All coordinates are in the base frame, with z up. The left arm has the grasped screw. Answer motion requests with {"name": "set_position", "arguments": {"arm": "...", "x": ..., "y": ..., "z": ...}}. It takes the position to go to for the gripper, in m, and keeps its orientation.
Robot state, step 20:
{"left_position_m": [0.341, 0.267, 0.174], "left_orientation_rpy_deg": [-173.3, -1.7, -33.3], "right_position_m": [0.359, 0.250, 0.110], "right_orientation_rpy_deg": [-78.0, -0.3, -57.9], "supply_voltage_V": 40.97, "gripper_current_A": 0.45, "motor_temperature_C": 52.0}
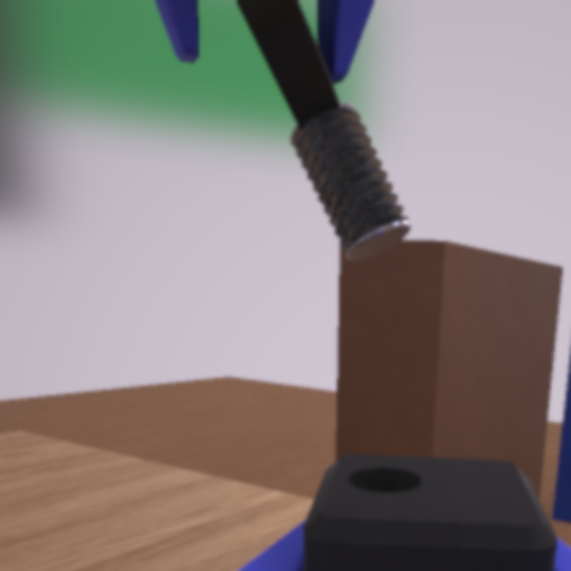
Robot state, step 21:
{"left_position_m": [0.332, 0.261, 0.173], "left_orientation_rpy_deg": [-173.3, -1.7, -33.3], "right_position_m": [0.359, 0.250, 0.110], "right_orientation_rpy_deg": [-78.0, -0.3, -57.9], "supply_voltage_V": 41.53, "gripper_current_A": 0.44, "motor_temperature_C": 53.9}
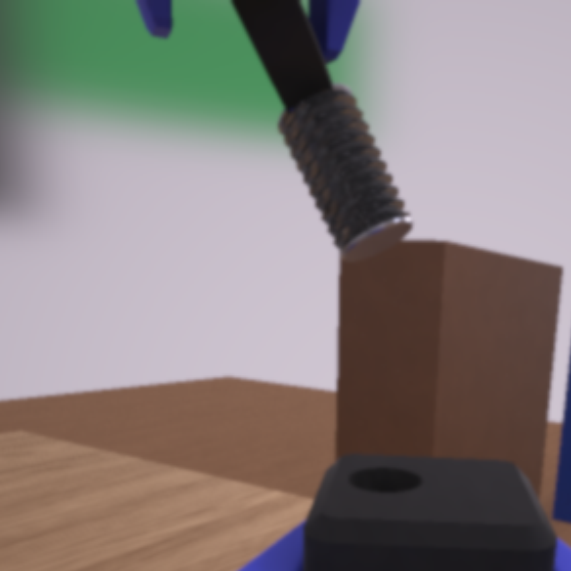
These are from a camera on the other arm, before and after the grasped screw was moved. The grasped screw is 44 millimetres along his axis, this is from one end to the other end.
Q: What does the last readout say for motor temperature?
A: 53.9 C
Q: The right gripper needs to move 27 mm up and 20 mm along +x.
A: {"name": "set_position", "arguments": {"arm": "right", "x": 0.379, "y": 0.250, "z": 0.137}}
